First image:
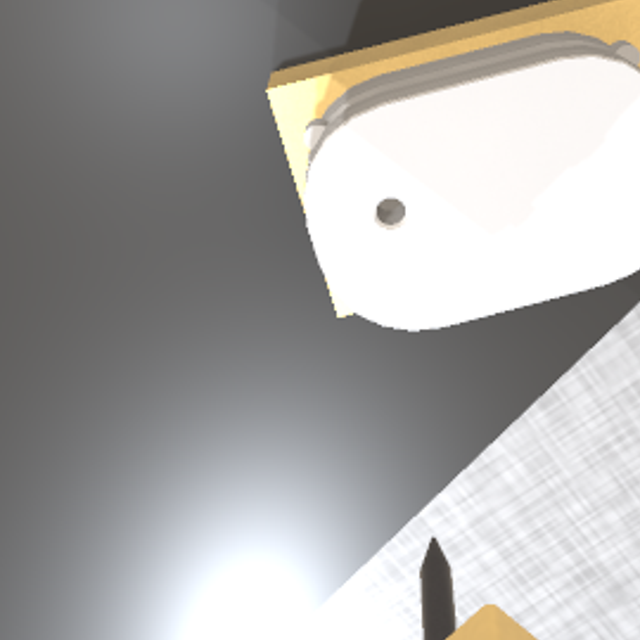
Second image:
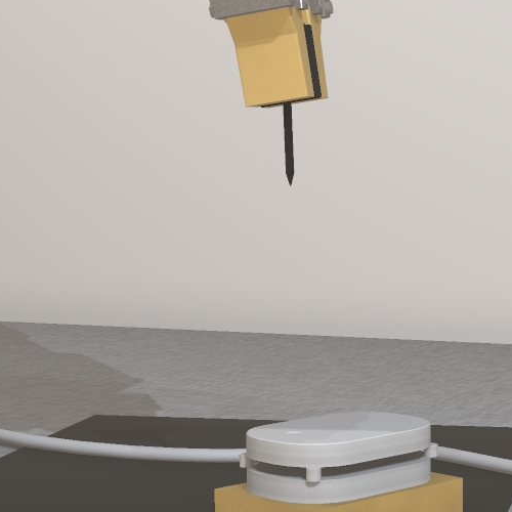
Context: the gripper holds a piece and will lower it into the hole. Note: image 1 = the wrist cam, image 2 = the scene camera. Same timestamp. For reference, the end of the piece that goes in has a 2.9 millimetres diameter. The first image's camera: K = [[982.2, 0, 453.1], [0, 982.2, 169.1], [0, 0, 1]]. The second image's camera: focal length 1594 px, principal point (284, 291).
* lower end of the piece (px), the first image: (433, 538)
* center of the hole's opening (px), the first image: (391, 212)
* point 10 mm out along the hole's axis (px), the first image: (393, 234)
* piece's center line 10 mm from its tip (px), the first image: (438, 618)
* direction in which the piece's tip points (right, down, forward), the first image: [-0.07, -0.34, 0.94]
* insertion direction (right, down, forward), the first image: [-0.10, -0.33, 0.94]
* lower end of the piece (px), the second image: (290, 185)
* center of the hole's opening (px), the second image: (294, 433)
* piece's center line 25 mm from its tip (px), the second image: (287, 112)
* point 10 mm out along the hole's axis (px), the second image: (293, 404)
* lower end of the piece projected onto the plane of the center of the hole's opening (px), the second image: (293, 432)
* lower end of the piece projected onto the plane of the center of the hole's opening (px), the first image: (392, 209)
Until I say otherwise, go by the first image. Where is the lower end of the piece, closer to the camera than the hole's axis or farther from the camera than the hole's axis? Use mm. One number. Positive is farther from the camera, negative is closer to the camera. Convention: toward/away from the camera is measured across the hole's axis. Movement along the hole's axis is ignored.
-0.6
